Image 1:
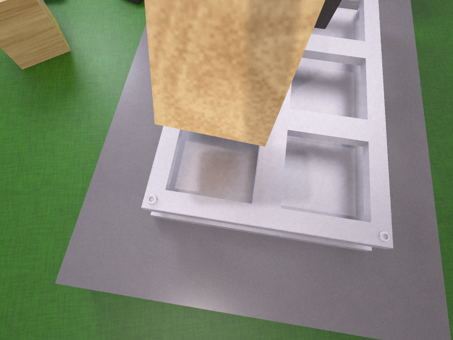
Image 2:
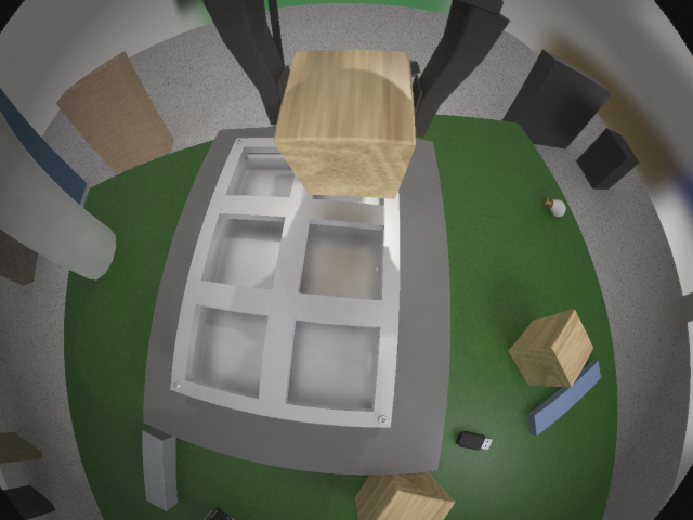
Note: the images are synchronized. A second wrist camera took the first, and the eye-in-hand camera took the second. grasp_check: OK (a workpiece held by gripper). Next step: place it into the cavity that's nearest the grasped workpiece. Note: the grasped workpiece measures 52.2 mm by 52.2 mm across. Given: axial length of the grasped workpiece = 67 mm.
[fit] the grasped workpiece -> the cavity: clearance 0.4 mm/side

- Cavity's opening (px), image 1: [216, 156]
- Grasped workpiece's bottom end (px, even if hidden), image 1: [218, 101]
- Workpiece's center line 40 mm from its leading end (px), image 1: [231, 23]
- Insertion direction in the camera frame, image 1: [-0.02, 0.35, 0.94]
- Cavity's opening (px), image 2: [350, 173]
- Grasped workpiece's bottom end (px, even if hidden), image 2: [354, 158]
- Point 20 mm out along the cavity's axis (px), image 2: [352, 156]
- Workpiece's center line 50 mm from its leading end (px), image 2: [349, 111]
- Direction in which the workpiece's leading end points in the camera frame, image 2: [0.09, 0.07, 0.99]
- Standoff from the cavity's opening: 35.5 mm
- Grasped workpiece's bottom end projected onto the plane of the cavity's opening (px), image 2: [350, 190]
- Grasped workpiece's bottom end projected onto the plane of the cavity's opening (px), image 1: [218, 133]

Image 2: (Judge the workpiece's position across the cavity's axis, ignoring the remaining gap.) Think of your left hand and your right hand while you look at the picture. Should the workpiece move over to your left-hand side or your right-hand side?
It should move over to the left-hand side.

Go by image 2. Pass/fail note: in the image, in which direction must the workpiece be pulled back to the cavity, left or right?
Left

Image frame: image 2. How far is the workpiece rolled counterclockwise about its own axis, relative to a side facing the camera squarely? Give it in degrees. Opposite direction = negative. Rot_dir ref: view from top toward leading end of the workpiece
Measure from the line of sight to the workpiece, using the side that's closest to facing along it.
-8

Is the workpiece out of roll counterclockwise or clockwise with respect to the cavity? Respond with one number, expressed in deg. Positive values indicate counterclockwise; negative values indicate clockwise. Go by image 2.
0

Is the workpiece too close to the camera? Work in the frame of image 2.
Yes.

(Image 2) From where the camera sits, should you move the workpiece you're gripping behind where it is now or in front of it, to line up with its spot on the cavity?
Behind

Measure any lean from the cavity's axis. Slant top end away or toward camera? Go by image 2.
away

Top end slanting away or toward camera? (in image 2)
toward

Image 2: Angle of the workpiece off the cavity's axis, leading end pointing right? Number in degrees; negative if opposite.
+5

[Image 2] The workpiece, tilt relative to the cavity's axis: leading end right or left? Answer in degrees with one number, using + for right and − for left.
+5
